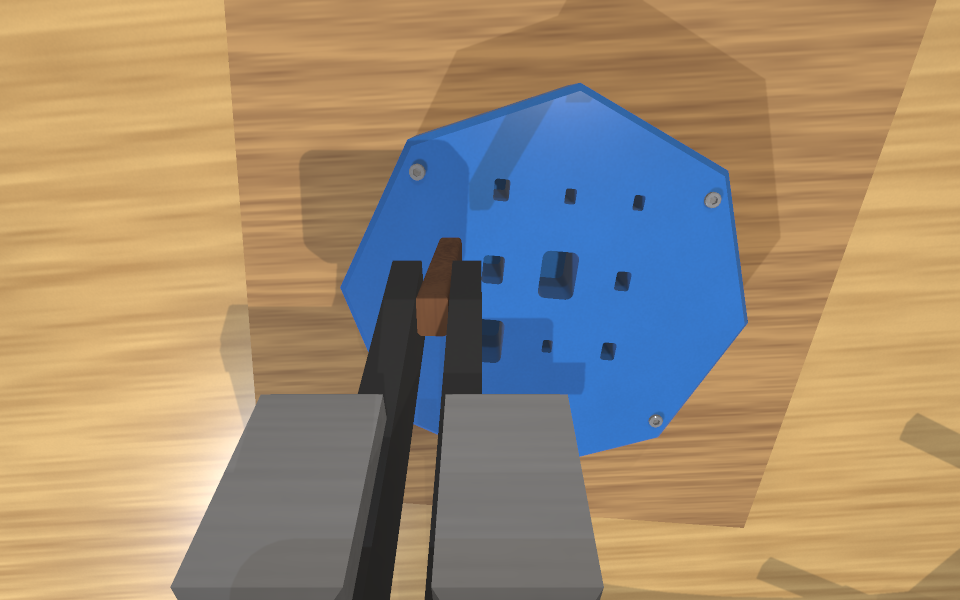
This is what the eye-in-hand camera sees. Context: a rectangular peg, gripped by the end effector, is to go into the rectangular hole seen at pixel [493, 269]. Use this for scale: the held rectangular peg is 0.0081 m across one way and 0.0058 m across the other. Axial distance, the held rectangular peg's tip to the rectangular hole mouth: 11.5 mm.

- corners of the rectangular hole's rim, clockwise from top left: [483, 254], [505, 256], [502, 284], [481, 282]
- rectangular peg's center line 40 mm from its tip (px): [433, 310]
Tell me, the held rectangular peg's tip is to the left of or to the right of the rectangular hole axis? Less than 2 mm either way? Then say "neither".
left
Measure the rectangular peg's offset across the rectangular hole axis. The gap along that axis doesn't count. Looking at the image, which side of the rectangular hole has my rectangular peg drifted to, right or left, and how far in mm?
Left, 11.8 mm
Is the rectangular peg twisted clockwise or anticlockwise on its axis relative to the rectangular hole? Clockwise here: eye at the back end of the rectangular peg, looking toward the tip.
anticlockwise
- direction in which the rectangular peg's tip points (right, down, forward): [0.02, -0.36, 0.93]
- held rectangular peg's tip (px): [450, 252]
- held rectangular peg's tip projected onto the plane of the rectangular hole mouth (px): [452, 241]
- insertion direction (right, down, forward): [0.00, -0.36, 0.93]
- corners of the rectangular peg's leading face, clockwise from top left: [439, 237], [461, 237], [462, 267], [439, 267]
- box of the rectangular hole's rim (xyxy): [481, 254, 505, 284]
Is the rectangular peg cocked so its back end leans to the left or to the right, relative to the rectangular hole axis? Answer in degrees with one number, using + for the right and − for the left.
-1
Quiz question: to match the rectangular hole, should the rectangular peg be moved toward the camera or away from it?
Away from it
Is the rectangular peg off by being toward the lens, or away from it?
Toward the lens, 7.8 mm.
